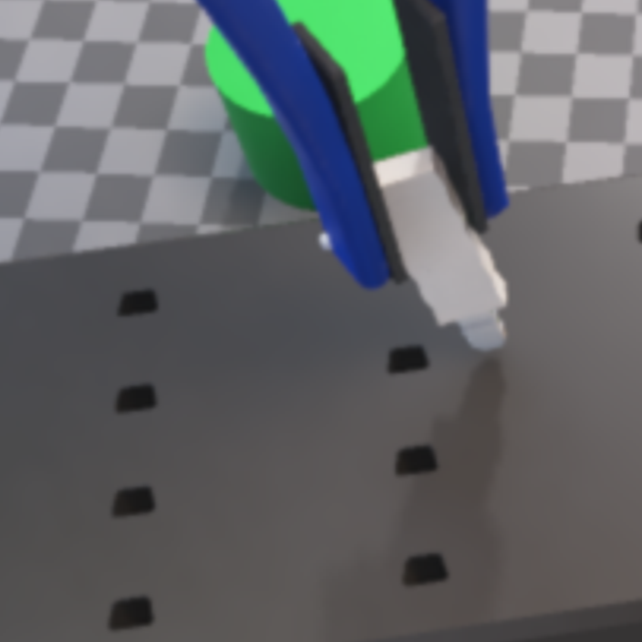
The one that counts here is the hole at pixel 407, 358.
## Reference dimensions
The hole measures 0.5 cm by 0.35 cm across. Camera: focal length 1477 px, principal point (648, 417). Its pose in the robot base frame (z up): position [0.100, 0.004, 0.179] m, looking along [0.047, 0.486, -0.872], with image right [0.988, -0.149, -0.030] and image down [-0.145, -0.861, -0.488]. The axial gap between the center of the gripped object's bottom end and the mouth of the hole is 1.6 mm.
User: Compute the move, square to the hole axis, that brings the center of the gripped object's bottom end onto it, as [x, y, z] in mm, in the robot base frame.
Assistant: [-10.6, 0.6, 0.0]
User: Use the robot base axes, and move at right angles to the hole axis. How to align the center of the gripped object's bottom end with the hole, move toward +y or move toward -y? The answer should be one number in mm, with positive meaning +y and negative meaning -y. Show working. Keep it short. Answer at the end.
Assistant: Move to the right ≈ -10.4 mm, along [0.99, 0.14, 0.00]
Move away from the viewer ≈ 2.1 mm, along [-0.14, 0.99, 0.00]
y: -10.4 × 0.14 + 2.1 × 0.99 = 0.6 mm
Answer: 0.6
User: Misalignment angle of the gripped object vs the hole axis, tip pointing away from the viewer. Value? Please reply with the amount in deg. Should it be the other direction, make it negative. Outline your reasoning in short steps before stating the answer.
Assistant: If it were straight, the gripped object would be seen about 33° from end-on
It's seen about 41° from end-on
Its tail end leans 41 - 33 = 8° away from the viewer, so its tip points toward the viewer
Answer: -8
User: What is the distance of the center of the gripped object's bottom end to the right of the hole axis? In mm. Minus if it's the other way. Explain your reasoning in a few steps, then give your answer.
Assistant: Tip at (493, 343), hole at (407, 358)
Gap along the axis ≈ 1.6 mm
Pushed straight in, it lands at (494, 350)
Its miss has a component of 86.9 px to the right
Scale that way ≈ 8.37 px/mm
Offset = 86.9 / 8.37 = 10.4 mm
Answer: 10.4
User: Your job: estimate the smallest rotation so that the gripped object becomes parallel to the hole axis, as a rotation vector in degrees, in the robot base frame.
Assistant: [6, 11, 0]
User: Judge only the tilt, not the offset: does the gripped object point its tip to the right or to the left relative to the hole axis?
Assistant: Right
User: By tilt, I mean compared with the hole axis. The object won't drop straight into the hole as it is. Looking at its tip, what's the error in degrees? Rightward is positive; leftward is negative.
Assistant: +10°
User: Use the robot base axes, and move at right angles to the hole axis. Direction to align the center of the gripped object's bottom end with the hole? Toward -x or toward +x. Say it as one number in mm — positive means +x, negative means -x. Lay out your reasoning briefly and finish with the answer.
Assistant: Move to the right ≈ -10.4 mm, along [0.99, 0.14, 0.00]
Move away from the viewer ≈ 2.1 mm, along [-0.14, 0.99, 0.00]
x: -10.4 × 0.99 + 2.1 × -0.14 = -10.6 mm
Answer: -10.6
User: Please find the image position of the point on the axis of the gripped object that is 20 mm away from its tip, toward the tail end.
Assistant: (434, 236)
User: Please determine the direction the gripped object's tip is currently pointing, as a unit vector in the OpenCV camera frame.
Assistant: [0.23, 0.54, 0.81]
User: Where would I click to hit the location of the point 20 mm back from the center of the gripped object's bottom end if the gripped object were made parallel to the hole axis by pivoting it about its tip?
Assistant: (470, 244)
